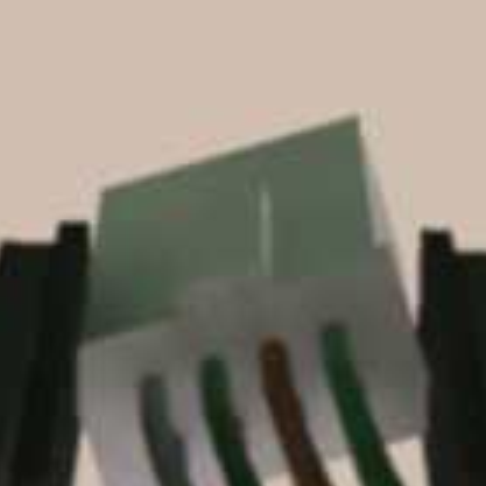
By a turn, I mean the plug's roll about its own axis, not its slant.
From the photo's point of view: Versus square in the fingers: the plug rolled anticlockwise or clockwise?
Anticlockwise
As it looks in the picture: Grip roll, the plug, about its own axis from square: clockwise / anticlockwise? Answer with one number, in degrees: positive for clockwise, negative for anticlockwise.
-18
